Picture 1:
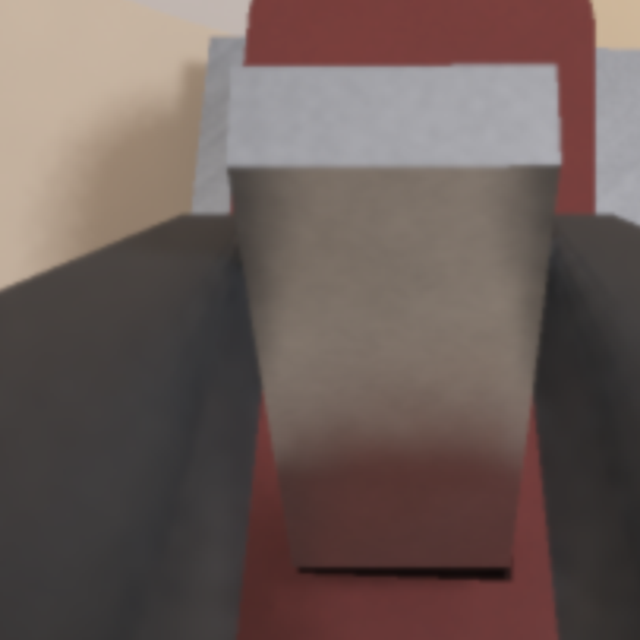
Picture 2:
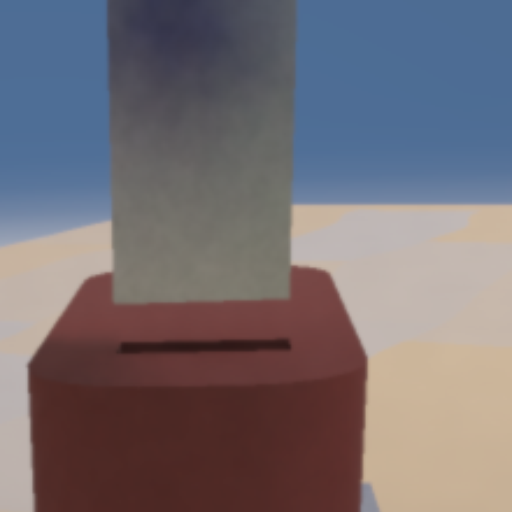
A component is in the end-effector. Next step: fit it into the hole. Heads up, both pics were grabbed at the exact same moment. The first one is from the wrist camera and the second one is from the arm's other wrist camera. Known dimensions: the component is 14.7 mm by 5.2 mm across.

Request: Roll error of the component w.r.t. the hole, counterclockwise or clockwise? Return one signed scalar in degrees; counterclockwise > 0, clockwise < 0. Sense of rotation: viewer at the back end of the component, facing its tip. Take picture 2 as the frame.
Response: 2
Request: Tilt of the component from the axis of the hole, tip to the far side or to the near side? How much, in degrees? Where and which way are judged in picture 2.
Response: 0°
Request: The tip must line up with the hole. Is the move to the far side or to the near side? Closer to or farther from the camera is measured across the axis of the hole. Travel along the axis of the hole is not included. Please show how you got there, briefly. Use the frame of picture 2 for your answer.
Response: Picture 2: tip at (200, 296), hole at (203, 346)
Picture 1: tip at (401, 530), hole at (406, 540)
Let g be the gap along the axis, d the offset away from picture 2's camera, and s the offset to the right in picture 2
s ≈ -0.3 mm
In picture 2 it looks 4.1 mm out along the axis: 0.98 g + 0.17 d = 4.1
In picture 1 it looks 0.7 mm out along the axis: 0.34 g + 0.94 d - 0.03 s = 0.7
Solving: g = 4.3 mm, d = -0.8 mm
Final answer: Far side
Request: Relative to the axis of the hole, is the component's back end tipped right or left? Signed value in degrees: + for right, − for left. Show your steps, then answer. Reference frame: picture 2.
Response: Tip at (200, 296)
20 mm back along its center line: (200, 39)
If it were straight, that would be at (200, 39)
The difference has a component of 0.0 px left
At about 12.6 px/mm, that's 0.0 / 12.6 = 0.0 mm
Its back end leans asin(0.0 / 20) = 0° that way
Final answer: 0
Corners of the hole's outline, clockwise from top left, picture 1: (303, 500), (512, 507), (511, 581), (298, 573)
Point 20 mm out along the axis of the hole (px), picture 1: (404, 427)
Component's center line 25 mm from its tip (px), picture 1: (398, 375)
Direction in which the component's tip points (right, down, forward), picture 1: [0.01, 0.47, 0.88]
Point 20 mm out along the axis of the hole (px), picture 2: (204, 97)
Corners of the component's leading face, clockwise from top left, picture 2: (115, 295), (284, 289), (289, 298), (113, 304)
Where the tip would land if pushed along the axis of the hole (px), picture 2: (200, 348)
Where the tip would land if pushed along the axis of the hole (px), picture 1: (401, 551)
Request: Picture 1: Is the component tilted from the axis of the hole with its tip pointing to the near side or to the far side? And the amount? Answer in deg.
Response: 0°
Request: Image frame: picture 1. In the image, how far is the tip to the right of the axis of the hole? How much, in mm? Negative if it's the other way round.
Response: -0.3
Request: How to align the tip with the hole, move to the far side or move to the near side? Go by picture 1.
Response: Far side
